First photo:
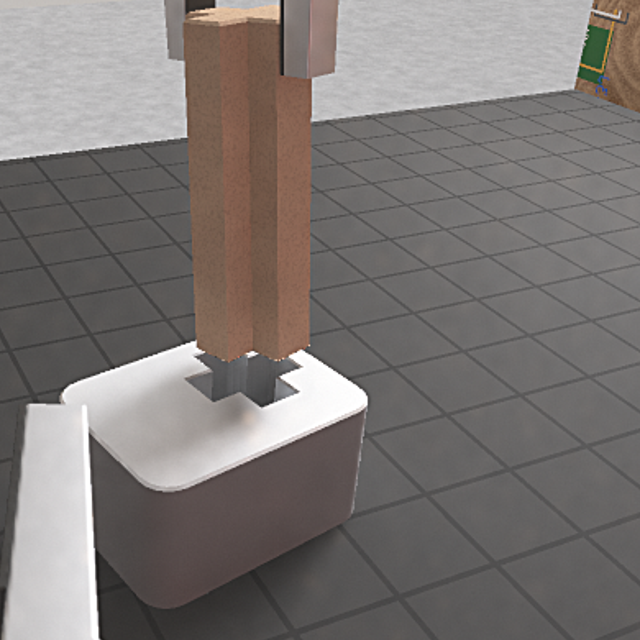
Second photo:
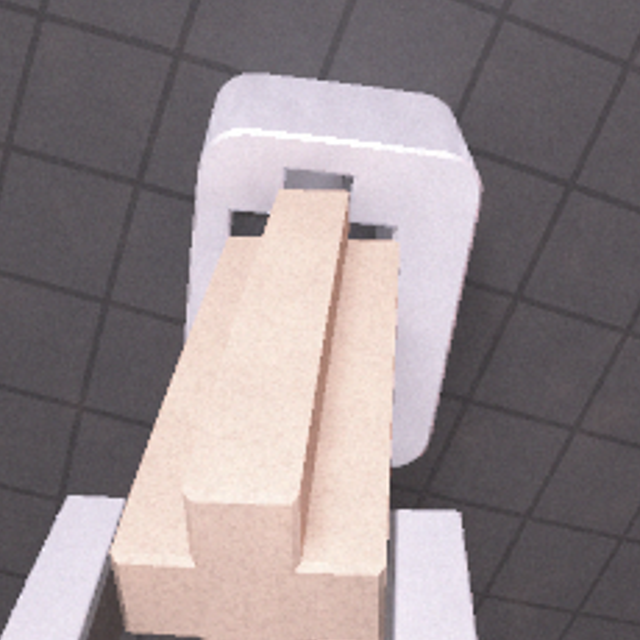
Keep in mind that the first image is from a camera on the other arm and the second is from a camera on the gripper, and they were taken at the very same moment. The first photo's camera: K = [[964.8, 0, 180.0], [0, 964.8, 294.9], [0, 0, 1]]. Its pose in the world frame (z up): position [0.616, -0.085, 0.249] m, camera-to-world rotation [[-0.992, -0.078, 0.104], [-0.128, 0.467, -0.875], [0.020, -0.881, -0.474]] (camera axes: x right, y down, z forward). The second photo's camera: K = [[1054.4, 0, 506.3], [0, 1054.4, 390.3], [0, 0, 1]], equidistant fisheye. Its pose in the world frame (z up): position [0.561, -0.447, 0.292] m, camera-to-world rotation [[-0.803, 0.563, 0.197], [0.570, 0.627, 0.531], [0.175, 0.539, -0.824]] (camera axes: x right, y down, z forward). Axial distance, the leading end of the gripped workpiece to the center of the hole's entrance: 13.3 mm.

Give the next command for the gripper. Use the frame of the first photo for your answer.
Tilt the gripped workpiece's rear end 4° right and 5° closer to the camera, pivoting on its tip. Roll it 7° clockwise, as seen from its rear end. Move the gripped workpiece 1.9 mm left and 0.7 mm closer to the camera. Then guide it straight in.
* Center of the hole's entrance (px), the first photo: [244, 372]
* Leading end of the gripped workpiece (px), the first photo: [252, 339]
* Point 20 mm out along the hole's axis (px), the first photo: [247, 322]
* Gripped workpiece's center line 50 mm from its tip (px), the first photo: [249, 197]
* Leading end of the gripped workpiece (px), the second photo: [314, 267]
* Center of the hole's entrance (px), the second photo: [309, 249]
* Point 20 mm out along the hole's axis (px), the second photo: [310, 289]
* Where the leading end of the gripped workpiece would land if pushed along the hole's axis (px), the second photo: [313, 242]
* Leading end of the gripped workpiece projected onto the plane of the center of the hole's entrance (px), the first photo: [250, 372]
